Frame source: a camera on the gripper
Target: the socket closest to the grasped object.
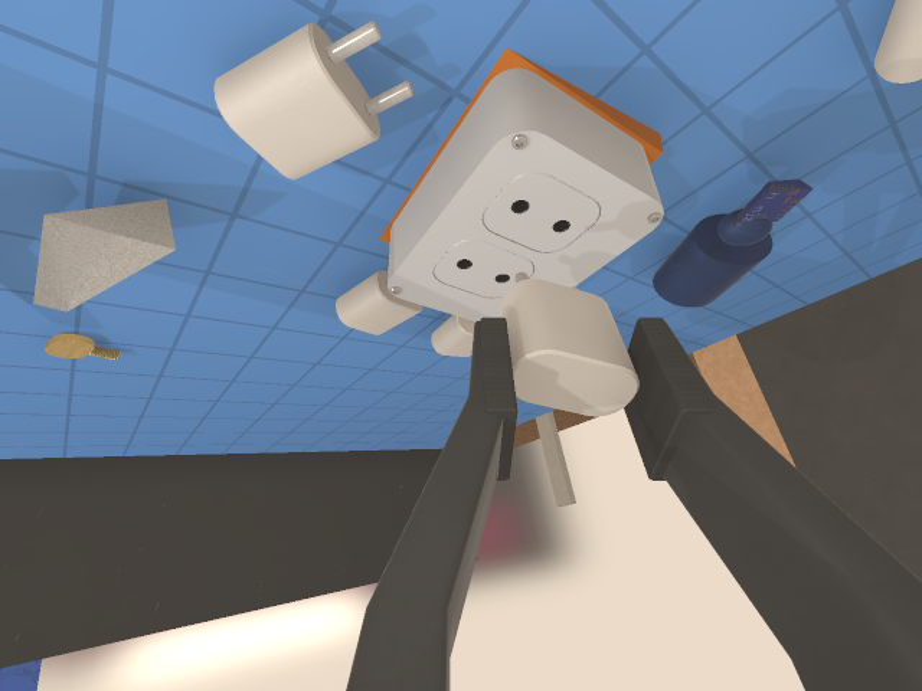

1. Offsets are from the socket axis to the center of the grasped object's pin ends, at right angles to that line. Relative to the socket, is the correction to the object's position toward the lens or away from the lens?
Toward the lens
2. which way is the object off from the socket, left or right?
left
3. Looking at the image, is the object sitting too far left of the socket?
Yes
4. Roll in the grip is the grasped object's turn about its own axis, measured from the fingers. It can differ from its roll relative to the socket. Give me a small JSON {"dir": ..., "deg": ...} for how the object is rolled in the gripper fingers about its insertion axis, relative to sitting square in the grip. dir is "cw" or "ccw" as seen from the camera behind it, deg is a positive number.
{"dir": "cw", "deg": 18}
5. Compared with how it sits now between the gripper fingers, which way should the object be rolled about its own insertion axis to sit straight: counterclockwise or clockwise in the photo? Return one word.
counterclockwise
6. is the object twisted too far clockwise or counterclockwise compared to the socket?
counterclockwise
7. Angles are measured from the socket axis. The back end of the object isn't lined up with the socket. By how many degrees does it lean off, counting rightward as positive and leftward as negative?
+4°
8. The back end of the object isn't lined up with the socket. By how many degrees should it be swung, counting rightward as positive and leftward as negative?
-4°
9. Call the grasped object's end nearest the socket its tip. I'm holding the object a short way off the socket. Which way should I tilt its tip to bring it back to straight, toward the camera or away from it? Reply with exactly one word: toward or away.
toward
